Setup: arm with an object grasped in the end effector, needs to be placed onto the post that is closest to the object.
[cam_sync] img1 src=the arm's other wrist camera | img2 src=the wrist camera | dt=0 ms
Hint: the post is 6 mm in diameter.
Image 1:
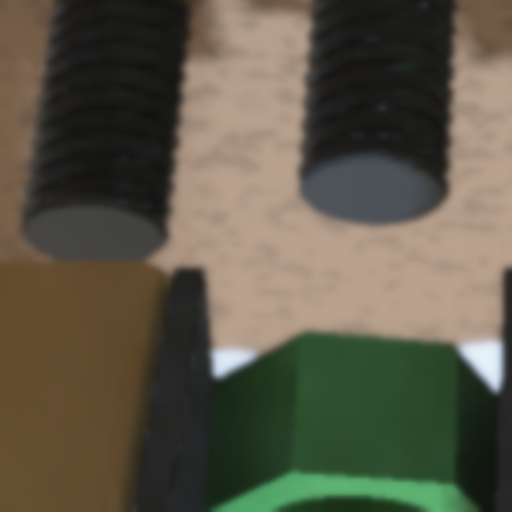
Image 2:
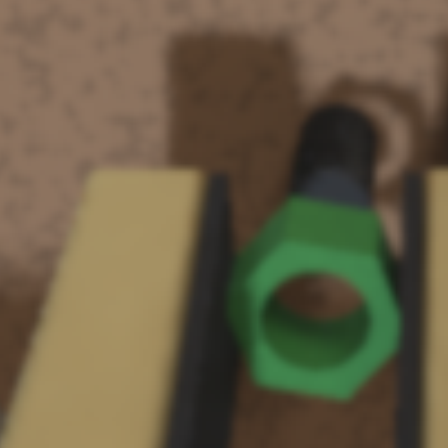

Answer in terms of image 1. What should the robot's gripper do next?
It's lined up and straight, so slide it straight on.
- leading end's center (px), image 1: (361, 386)
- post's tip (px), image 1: (373, 194)
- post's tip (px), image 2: (328, 211)
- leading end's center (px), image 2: (321, 271)
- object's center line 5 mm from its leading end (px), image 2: (315, 319)
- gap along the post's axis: 0.0073 m
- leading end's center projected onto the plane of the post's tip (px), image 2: (329, 209)
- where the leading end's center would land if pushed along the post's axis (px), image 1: (372, 196)
